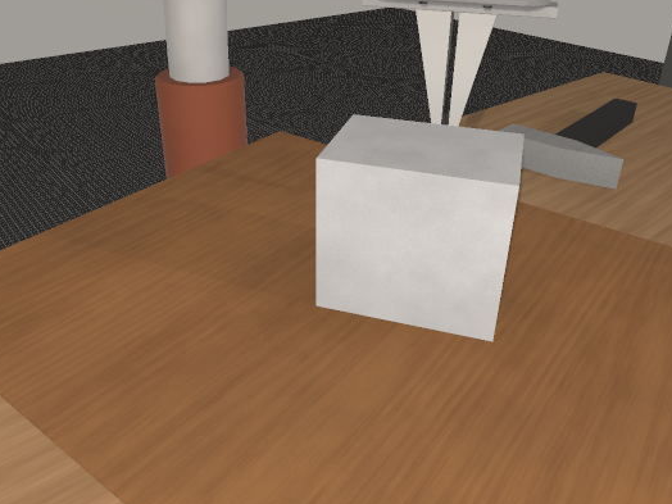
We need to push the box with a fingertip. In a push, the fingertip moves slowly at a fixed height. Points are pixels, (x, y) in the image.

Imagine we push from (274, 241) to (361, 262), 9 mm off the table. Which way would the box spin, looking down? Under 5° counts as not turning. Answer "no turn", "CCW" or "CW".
no turn

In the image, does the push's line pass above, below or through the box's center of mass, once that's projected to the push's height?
Through it

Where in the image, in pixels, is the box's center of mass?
(418, 221)
